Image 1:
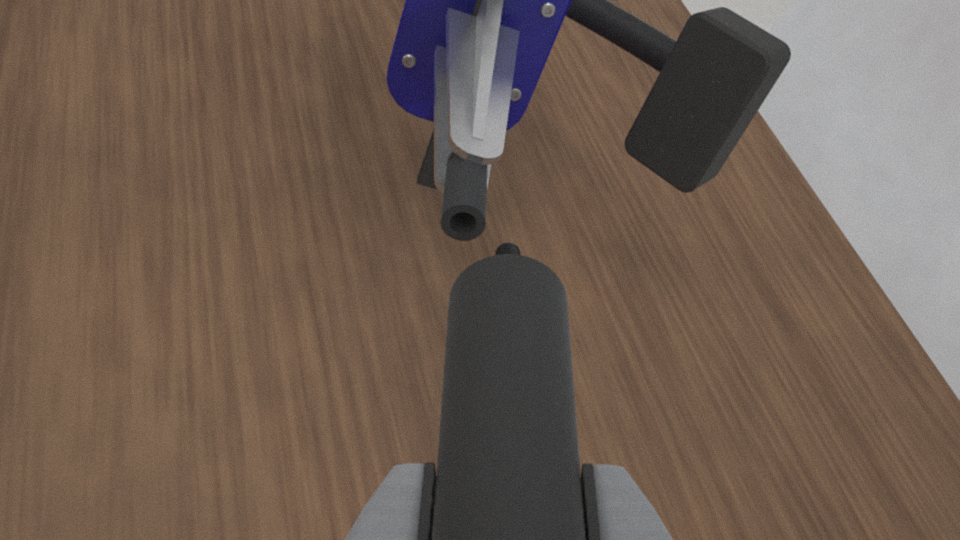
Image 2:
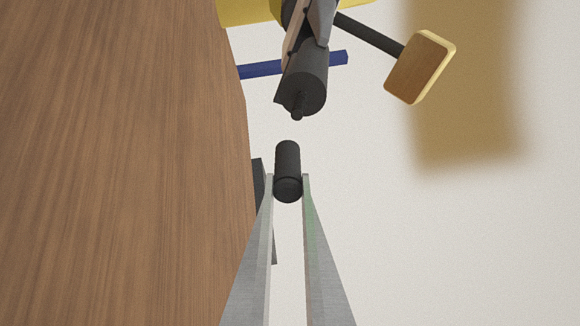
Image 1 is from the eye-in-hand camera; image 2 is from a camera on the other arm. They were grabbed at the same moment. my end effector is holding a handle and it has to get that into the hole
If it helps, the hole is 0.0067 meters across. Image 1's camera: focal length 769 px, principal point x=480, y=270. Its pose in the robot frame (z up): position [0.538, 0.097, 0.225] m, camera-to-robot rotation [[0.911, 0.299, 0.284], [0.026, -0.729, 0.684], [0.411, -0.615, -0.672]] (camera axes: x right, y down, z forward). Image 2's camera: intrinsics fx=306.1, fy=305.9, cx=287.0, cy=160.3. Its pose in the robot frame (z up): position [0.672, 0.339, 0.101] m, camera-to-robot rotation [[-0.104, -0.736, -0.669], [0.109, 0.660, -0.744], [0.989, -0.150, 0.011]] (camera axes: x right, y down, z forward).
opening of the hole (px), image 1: x=463, y=223
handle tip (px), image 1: x=507, y=252
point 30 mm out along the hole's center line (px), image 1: x=457, y=306
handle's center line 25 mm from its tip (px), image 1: x=508, y=312
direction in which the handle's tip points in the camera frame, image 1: [0.03, -0.51, 0.86]
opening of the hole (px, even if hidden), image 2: x=287, y=149
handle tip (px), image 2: x=296, y=115
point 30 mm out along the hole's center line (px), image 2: x=287, y=114
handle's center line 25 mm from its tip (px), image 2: x=303, y=93
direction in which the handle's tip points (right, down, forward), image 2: [-0.15, 0.58, -0.80]
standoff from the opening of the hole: 12 mm
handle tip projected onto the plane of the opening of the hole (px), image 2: x=297, y=130
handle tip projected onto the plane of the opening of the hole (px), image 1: x=507, y=221
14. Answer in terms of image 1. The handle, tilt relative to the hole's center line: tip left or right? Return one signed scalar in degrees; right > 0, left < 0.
0.5
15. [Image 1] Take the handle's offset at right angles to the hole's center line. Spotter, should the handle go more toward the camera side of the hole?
No
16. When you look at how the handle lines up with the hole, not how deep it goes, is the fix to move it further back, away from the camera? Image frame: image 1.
Yes
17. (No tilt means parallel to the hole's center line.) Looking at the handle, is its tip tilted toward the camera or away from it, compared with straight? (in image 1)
away
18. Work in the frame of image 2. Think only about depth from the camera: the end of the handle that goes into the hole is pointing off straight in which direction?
Toward the camera
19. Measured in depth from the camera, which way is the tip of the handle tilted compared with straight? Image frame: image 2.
Toward the camera
